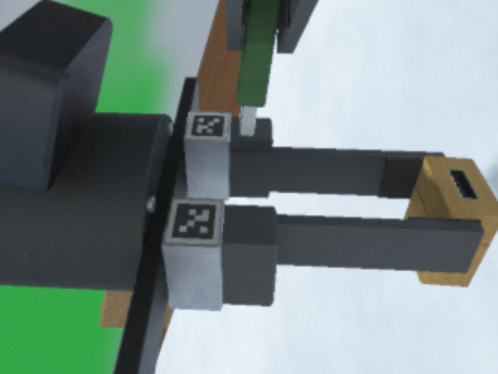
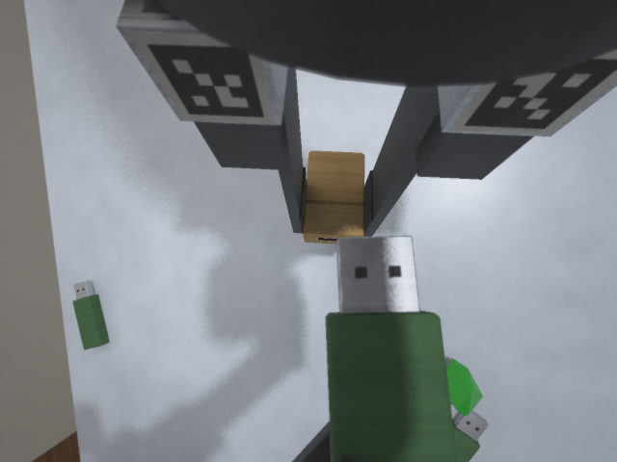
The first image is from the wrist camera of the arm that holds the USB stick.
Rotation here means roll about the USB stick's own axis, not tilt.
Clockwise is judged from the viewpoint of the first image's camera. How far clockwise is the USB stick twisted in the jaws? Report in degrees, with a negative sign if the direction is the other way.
0

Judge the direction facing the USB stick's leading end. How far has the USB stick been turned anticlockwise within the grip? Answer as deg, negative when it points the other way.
0
